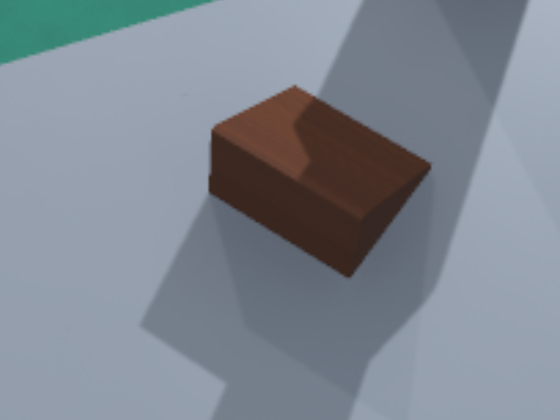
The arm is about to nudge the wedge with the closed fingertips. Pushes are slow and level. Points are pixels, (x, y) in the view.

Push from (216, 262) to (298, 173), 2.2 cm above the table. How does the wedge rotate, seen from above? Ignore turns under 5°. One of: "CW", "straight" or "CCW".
straight
